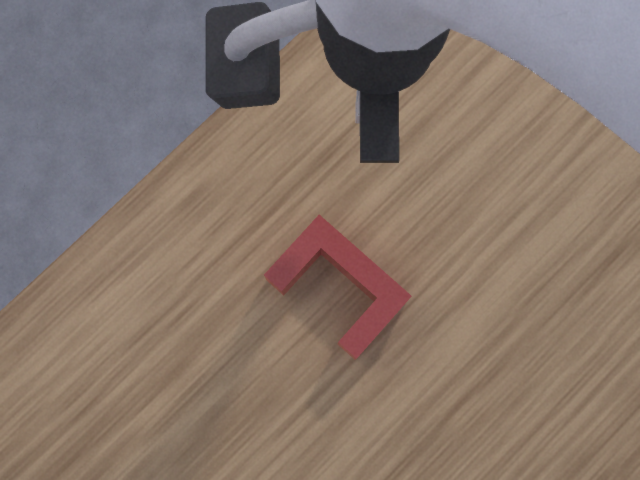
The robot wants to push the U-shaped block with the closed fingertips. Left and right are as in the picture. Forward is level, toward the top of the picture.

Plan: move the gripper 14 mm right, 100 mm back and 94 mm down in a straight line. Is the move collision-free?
No
